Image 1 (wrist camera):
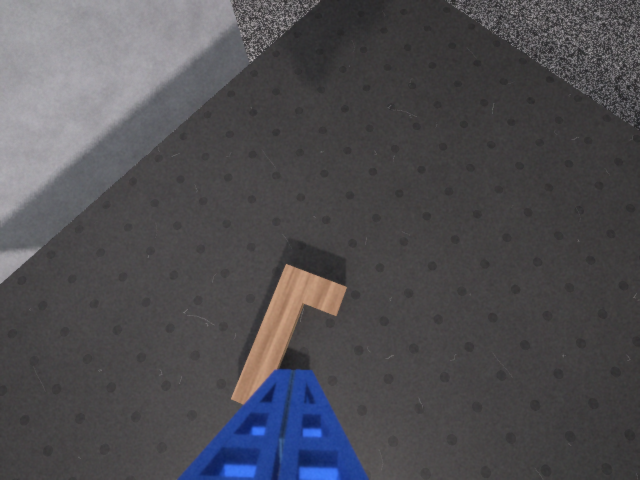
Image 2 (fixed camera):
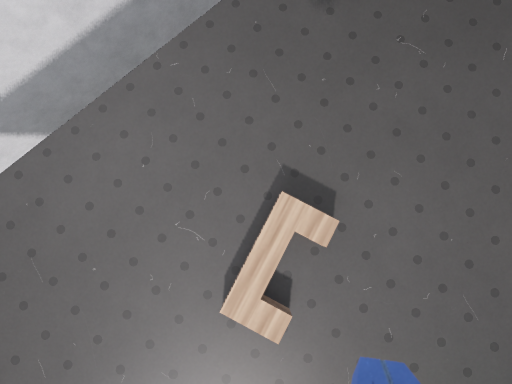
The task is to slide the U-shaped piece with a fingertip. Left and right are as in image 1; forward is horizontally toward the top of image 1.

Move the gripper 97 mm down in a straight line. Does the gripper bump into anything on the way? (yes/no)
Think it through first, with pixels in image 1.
Path of the gripper's tip: (293, 380) to (310, 350)
Height above the table: 143 mm to 45 mm
Nothing is in the way.
Answer: no
